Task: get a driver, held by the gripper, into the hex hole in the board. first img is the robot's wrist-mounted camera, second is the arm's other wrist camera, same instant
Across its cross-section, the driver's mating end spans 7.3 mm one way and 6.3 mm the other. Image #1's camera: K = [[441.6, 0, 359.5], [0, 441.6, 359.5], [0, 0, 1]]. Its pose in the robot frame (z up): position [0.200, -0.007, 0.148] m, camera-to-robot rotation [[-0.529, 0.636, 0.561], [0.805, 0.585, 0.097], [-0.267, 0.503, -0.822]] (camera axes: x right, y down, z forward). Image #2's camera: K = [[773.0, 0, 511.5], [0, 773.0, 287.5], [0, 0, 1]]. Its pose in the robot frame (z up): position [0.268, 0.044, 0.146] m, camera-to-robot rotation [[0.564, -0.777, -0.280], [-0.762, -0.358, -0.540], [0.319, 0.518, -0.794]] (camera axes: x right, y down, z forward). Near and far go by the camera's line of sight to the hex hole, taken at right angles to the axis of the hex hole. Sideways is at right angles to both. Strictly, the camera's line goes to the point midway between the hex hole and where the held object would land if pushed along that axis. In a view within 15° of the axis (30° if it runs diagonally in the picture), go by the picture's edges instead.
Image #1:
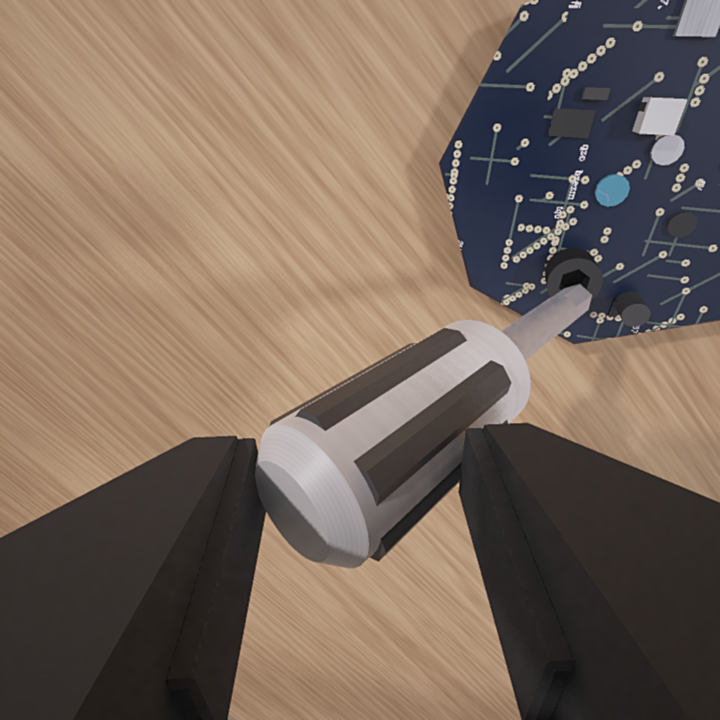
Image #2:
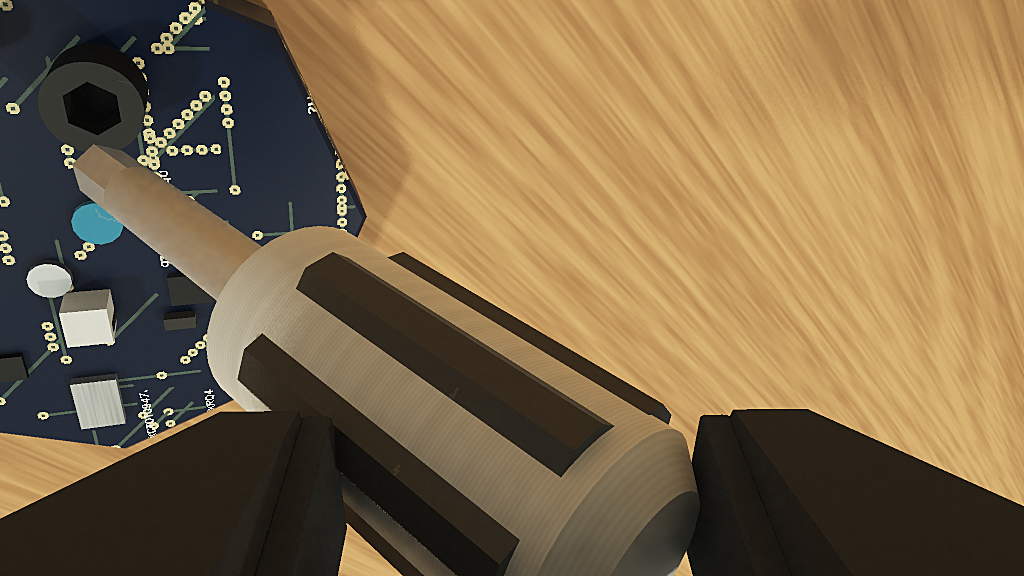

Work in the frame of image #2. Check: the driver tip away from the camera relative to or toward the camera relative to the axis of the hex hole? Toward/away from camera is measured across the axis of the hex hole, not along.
away
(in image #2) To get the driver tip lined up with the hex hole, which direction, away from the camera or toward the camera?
toward
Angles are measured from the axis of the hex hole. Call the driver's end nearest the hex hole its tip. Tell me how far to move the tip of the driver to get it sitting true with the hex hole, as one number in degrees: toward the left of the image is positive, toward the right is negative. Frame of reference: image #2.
-25°
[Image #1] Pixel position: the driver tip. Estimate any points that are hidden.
(576, 298)
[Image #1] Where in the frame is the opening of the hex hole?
(574, 283)
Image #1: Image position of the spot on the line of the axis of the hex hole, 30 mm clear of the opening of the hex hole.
(592, 333)
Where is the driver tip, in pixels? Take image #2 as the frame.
(99, 169)
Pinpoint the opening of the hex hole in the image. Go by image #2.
(92, 109)
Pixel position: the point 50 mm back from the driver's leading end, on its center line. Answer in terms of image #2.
(327, 339)
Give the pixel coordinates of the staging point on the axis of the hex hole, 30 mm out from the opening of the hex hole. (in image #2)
(62, 196)
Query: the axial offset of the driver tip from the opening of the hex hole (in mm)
16.8 mm
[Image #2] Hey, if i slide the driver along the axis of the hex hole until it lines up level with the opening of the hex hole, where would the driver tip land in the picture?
(111, 123)
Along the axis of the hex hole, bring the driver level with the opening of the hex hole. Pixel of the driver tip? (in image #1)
(568, 274)
